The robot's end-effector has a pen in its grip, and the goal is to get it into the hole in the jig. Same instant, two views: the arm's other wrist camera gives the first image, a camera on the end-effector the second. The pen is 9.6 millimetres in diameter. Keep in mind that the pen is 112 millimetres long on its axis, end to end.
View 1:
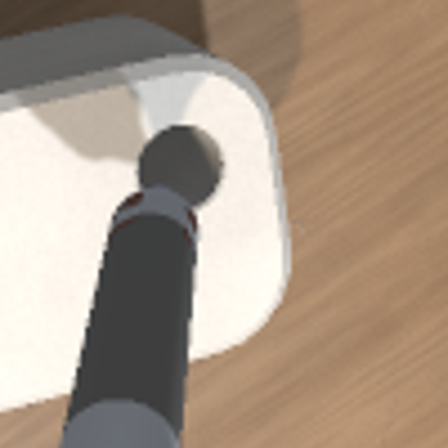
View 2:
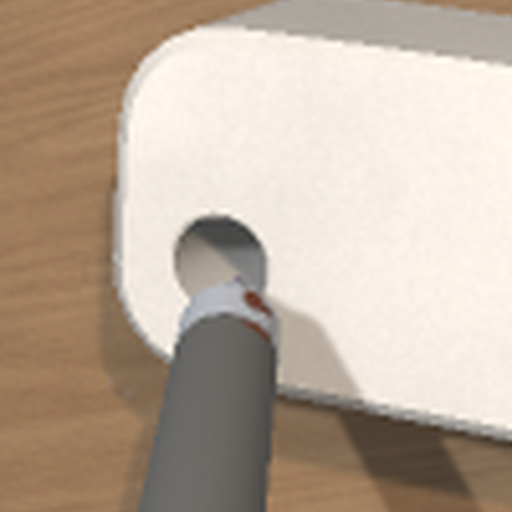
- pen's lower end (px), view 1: (161, 186)
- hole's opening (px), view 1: (181, 169)
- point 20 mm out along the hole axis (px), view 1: (237, 211)
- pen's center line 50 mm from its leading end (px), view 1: (135, 350)
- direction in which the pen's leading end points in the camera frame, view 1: [-0.01, -0.45, 0.89]
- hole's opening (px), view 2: (218, 266)
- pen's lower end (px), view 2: (237, 281)
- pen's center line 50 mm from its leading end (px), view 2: (208, 472)
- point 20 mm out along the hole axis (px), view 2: (136, 318)
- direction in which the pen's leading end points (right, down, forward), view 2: [-0.01, -0.45, 0.89]
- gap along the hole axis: 4.3 mm
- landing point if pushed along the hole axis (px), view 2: (253, 270)
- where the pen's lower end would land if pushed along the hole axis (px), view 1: (150, 178)
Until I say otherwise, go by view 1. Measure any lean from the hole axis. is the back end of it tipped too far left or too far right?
left
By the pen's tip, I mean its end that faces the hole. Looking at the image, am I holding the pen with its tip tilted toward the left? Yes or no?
No
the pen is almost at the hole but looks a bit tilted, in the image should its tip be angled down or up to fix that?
its tip should be angled down.
